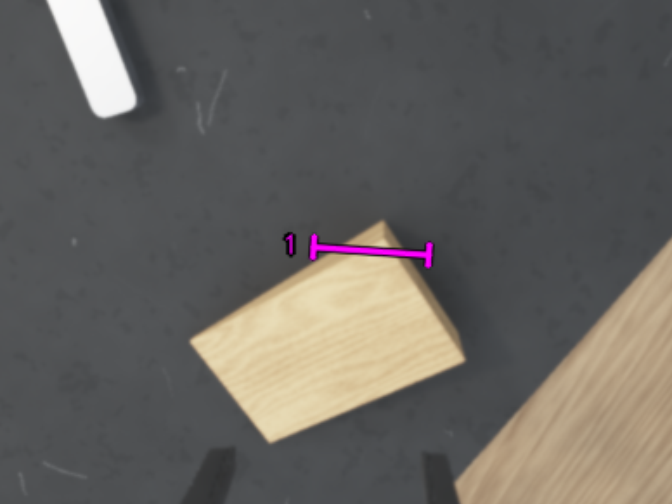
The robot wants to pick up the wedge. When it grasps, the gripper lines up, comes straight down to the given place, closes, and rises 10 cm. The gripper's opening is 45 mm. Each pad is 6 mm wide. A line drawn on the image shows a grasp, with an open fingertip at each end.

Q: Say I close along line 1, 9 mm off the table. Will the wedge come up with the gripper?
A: No.
